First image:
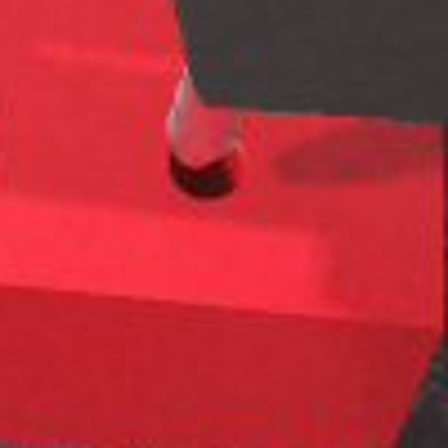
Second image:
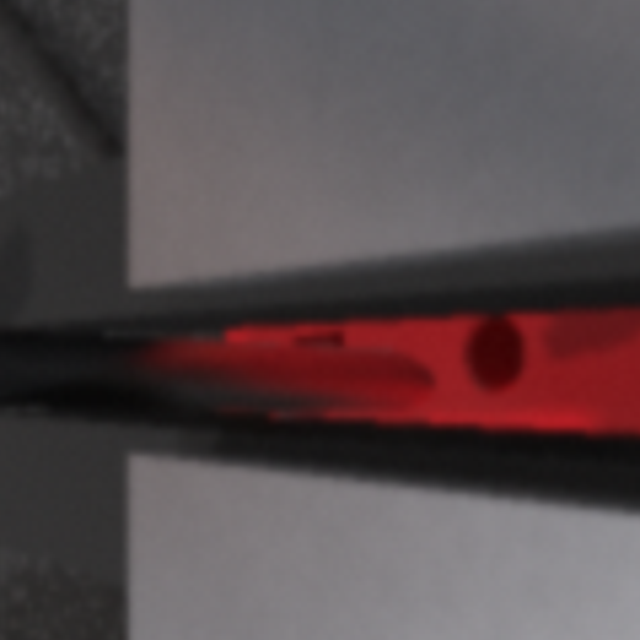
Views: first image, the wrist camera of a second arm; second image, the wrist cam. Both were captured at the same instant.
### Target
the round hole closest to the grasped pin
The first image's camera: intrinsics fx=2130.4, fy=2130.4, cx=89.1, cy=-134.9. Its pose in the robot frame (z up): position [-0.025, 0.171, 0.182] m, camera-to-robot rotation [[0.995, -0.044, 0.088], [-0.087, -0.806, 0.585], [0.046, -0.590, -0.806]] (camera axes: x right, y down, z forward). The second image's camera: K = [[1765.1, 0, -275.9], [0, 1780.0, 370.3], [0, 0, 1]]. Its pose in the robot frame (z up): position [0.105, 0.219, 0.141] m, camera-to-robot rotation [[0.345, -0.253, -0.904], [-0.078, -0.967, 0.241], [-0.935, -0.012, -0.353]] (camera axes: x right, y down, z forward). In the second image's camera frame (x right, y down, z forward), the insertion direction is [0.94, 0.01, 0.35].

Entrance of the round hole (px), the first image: (206, 164)
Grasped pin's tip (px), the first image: (193, 149)
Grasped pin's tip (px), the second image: (419, 383)
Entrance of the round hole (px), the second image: (493, 353)
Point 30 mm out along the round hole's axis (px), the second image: (181, 346)
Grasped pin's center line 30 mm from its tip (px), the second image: (121, 372)
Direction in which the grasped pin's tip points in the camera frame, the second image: [0.90, 0.03, 0.44]
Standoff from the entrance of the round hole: 6.4 mm
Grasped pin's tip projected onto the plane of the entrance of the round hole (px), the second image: (481, 384)
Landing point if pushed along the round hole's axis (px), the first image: (187, 188)
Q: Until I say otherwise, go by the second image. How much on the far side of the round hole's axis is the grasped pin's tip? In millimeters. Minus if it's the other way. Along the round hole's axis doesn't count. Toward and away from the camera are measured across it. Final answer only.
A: 1.2
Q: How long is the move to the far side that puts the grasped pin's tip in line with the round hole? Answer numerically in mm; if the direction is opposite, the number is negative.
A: -1.2
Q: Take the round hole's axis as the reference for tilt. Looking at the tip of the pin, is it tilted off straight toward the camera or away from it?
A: Away
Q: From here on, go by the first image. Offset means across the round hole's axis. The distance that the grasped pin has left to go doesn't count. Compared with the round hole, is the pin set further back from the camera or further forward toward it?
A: Further forward
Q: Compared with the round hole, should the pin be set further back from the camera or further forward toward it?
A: Further back
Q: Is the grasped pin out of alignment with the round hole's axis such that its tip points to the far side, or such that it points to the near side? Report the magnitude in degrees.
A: Near side, 1°
